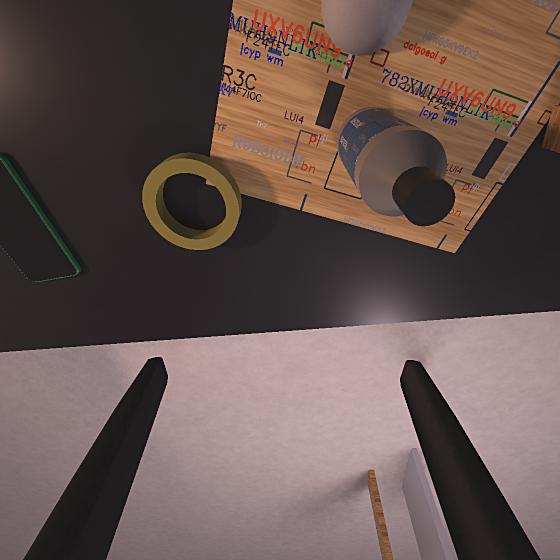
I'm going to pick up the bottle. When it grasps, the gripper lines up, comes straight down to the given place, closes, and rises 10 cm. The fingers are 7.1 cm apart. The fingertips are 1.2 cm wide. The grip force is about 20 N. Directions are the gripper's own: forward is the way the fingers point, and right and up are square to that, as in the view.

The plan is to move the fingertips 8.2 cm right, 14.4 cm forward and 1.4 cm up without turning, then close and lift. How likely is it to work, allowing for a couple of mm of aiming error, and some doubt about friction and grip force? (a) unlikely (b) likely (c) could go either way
b
